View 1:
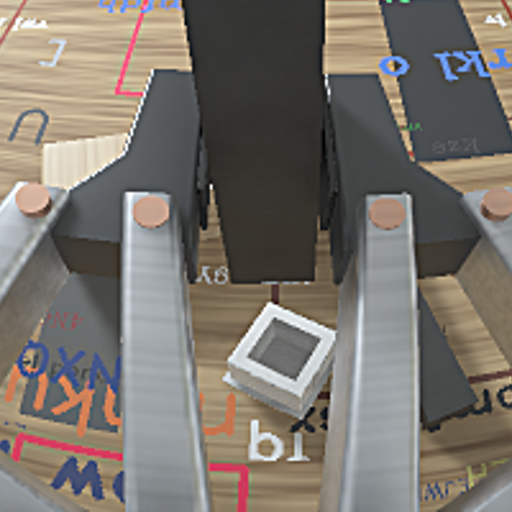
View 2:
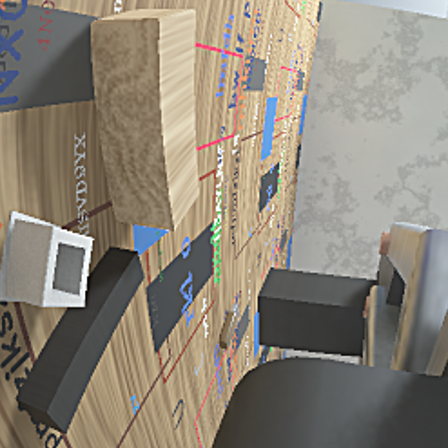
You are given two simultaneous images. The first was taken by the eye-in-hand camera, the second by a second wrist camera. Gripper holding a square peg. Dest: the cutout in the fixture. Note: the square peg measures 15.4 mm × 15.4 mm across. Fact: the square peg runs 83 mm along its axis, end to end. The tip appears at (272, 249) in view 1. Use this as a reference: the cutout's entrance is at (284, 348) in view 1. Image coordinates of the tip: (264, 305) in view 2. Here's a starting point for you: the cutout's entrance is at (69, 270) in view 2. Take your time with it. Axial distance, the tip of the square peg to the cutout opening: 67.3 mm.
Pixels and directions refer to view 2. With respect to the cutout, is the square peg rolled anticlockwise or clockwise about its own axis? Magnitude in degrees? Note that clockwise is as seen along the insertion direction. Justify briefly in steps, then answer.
Across its tip, its midline runs from (264, 280) to (264, 328)
Matched to the cutout, that would run from (267, 277) to (261, 333)
So it's rolled about 31° anticlockwise
Answer: 31° anticlockwise
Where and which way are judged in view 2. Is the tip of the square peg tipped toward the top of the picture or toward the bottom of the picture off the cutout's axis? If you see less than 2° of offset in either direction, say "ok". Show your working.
Tip at (264, 305)
20 mm back along its center line: (338, 314)
If it were straight, that would be at (338, 315)
The difference has a component of 0.7 px toward the top of the picture
At about 3.71 px/mm, that's 0.7 / 3.71 = 0.2 mm
Its rear end leans asin(0.2 / 20) = 1° that way, so its tip points toward the bottom of the picture
Answer: ok
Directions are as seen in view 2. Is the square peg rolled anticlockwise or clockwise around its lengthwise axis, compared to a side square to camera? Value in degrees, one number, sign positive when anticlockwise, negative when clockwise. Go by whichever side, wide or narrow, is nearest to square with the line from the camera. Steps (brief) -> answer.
Across its tip, its midline runs from (264, 280) to (264, 328)
Square to the camera, that would run from (267, 277) to (261, 333)
So it's rolled about 33° anticlockwise
Answer: 33
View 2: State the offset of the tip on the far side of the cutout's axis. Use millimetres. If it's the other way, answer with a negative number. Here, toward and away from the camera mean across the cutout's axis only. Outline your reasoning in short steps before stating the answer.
View 2: tip at (264, 305), cutout at (69, 270)
View 1: tip at (272, 249), cutout at (284, 348)
Let g be the gap along the axis, d the offset away from view 2's camera, and s the offset downward in view 2
s ≈ -0.8 mm
In view 2 it looks 51.7 mm out along the axis: 0.79 g + 0.61 d = 51.7
In view 1 it looks 20.3 mm out along the axis: 0.33 g + 0.8 d - 0.5 s = 20.3
Solving: g = 67.8 mm, d = -3.1 mm
Answer: -3.1
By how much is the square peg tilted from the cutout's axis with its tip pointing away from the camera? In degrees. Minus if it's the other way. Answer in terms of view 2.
1
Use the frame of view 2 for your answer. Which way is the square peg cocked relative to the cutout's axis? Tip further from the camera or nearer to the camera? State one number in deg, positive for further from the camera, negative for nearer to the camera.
1
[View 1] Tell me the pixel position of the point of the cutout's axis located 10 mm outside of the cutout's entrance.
(284, 337)
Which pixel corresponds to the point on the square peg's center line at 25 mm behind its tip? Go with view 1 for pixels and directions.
(267, 177)
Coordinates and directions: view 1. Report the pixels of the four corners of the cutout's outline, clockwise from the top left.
(273, 316), (322, 338), (295, 381), (245, 357)
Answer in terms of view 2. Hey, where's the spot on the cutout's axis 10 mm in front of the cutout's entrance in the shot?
(92, 275)
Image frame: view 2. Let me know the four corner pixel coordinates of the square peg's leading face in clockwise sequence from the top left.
(270, 267), (270, 313), (258, 345), (257, 295)
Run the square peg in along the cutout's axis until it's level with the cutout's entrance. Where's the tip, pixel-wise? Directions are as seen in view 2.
(64, 266)
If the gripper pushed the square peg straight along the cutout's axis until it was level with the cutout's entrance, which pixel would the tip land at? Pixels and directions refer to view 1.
(276, 355)
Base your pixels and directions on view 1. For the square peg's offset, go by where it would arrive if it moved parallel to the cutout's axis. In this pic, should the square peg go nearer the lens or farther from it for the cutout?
Farther
